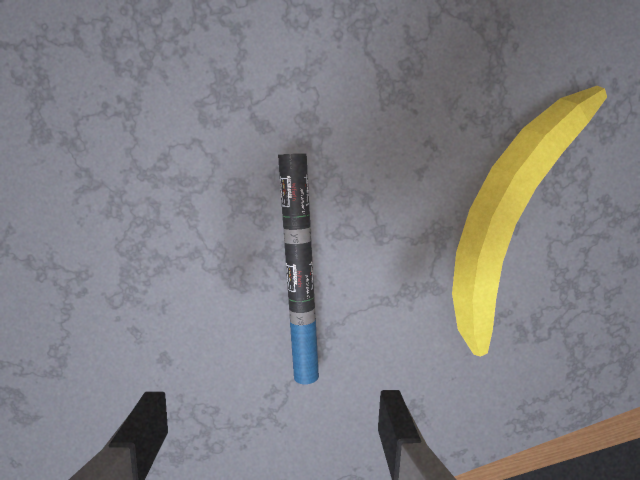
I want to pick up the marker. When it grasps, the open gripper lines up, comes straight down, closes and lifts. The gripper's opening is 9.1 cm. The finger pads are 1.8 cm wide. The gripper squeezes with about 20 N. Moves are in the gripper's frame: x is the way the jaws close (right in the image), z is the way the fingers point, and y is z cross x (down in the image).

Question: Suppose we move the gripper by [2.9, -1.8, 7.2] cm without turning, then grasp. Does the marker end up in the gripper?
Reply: Yes

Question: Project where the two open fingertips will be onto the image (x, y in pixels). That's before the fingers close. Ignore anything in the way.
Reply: [257, 305] and [402, 306]

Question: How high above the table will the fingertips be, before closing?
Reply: 0.6 cm
